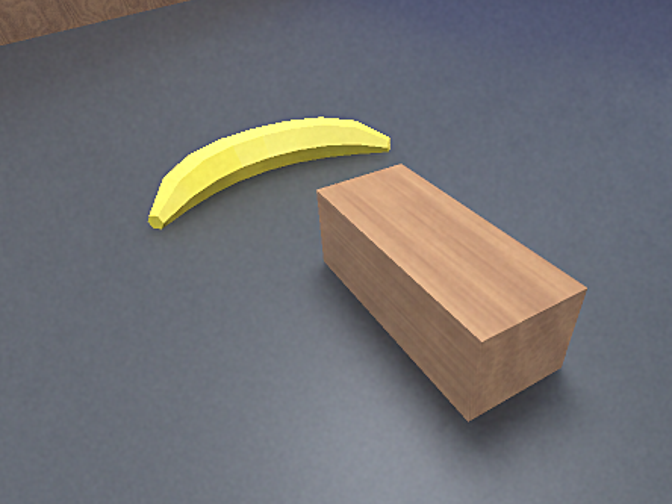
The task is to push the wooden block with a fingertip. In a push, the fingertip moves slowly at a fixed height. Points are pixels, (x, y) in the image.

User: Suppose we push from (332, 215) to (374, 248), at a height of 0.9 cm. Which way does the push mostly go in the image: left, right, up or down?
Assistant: right

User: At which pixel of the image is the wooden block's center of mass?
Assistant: (429, 271)

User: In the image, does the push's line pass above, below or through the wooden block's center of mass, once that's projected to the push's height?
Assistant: Through it

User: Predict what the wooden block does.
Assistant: It slides along with almost no turn.
